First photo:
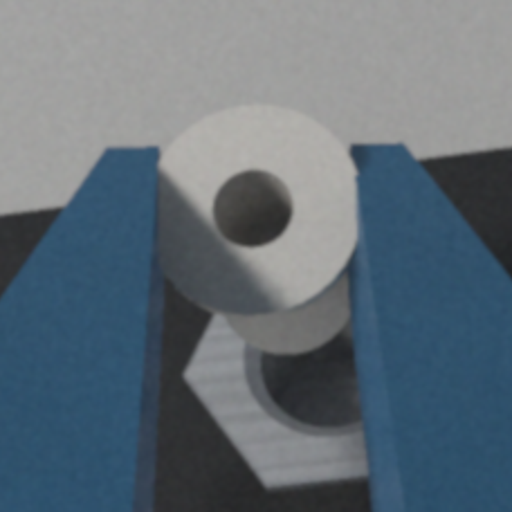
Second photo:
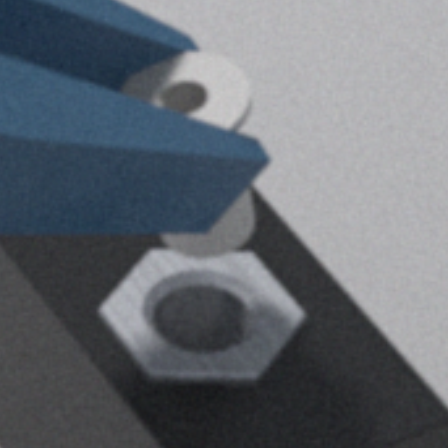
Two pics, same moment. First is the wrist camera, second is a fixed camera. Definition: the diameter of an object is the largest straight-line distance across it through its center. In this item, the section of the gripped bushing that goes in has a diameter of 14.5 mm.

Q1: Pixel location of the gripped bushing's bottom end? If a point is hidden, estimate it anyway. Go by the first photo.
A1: (287, 284)
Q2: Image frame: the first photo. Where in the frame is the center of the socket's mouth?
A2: (329, 355)
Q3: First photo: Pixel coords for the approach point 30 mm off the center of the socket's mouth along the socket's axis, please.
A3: (303, 233)
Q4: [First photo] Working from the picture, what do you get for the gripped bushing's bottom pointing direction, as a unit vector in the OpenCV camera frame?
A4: [0.16, 0.27, 0.95]
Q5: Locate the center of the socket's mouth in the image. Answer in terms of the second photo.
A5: (202, 311)
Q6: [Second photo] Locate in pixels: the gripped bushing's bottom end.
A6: (207, 224)
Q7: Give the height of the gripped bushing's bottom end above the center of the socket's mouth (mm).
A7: 15
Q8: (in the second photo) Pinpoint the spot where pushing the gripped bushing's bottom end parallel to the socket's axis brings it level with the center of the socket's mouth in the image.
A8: (202, 295)
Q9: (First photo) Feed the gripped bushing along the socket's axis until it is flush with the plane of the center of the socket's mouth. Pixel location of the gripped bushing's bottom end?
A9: (301, 343)
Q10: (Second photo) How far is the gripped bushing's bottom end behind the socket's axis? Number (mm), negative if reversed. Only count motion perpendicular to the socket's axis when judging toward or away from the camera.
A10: 3
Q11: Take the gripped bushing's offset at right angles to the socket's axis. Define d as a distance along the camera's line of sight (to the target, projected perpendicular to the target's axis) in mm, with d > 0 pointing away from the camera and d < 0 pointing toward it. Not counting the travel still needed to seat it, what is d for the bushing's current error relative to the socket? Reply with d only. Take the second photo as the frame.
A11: 3
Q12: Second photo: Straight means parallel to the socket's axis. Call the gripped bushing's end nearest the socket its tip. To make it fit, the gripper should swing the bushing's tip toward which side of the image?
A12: Left
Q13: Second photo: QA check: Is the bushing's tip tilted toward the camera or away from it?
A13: The tip is tilted 4° away from the camera.
